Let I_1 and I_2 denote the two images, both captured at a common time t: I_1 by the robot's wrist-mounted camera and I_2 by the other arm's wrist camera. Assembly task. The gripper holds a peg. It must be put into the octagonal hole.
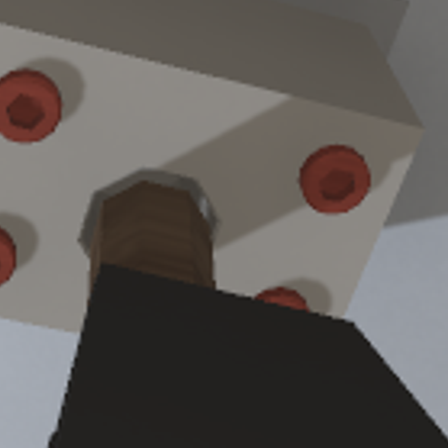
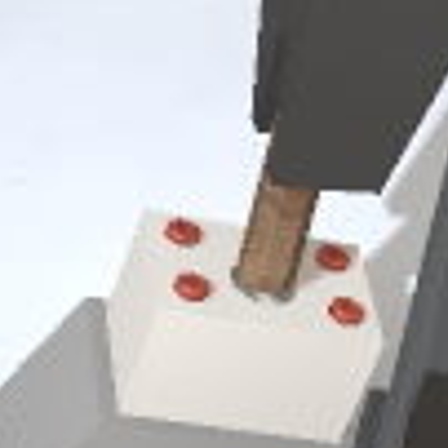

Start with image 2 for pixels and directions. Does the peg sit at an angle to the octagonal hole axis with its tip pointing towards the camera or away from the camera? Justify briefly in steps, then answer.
Tip at [264, 277]
10 mm back along its center line: [278, 226]
If it were straight, that would be at [285, 227]
The difference has a component of 1.2 px towards the camera
At about 3.68 px/mm, that's 1.2 / 3.68 = 0.3 mm
Its back end leans asin(0.3 / 10) = 2° that way, so its tip points away from the camera
So: away
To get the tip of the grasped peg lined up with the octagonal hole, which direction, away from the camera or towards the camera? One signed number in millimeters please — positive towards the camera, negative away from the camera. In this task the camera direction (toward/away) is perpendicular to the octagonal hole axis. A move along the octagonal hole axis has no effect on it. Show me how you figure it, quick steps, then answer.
Image 2: tip at [264, 277], octagonal hole at [264, 282]
Image 1: tip at [150, 231], octagonal hole at [149, 231]
Let g be the gap along the axis, d the offset away from image 2's camera, and s the offset to the right in image 2
s ≈ -0.2 mm
In image 2 it looks 0.6 mm out along the axis: 0.82 g + 0.57 d = 0.6
In image 1 it looks 0.0 mm out along the axis: 0.5 g - 0.57 d + 0.66 s = 0.0
Solving: g = 0.6 mm, d = 0.3 mm
So: 0.3
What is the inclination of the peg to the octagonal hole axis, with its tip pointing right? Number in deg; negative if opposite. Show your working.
Tip at [264, 277]
10 mm back along its center line: [278, 226]
If it were straight, that would be at [285, 227]
The difference has a component of 6.7 px left
At about 6.66 px/mm, that's 6.7 / 6.66 = 1.0 mm
Its back end leans asin(1.0 / 10) = 6° that way, so its tip points right
So: 6
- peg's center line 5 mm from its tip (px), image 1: [151, 261]
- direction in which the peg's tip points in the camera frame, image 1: [0.01, -0.52, 0.85]
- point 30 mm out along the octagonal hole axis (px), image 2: [328, 125]
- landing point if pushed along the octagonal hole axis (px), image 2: [263, 280]
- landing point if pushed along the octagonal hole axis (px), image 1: [150, 227]
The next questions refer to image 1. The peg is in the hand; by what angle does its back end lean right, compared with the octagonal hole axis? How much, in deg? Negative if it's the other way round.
-5
